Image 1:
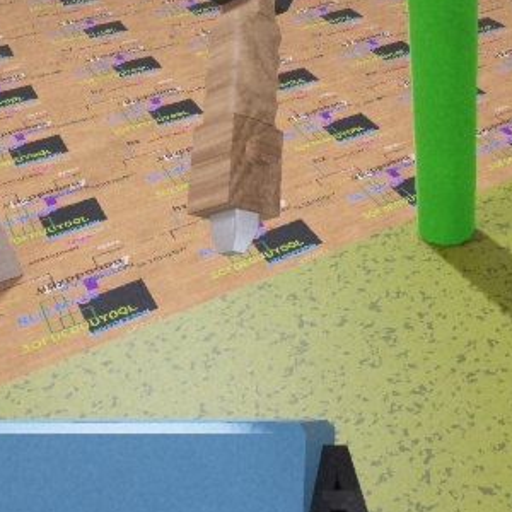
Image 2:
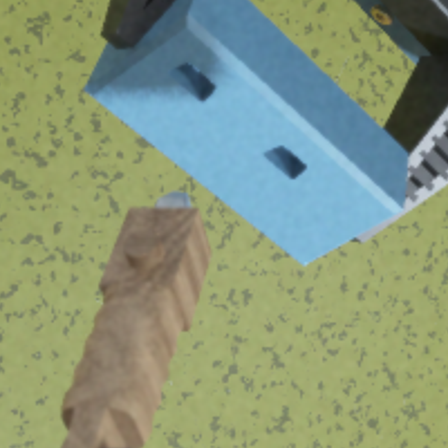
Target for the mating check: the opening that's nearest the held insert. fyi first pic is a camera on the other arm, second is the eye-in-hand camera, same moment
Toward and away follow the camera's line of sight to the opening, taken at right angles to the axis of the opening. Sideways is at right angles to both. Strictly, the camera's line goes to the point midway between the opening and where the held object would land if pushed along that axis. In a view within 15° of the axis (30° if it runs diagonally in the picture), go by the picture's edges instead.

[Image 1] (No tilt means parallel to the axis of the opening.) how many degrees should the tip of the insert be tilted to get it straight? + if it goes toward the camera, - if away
-2°
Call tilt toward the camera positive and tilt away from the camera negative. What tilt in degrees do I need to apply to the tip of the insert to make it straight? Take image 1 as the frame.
-2°
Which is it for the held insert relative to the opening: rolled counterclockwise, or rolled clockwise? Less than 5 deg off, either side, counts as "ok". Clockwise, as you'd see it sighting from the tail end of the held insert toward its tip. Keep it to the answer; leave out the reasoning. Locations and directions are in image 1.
clockwise
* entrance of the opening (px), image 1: (252, 421)
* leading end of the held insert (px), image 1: (230, 253)
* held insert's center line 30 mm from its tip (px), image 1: (243, 59)
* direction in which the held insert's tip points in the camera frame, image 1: [0.01, 0.96, -0.27]
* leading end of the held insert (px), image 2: (182, 200)
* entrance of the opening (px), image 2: (193, 81)
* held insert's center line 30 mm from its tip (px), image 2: (118, 386)
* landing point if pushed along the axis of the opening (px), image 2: (216, 99)
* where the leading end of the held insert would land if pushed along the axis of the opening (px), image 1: (219, 421)
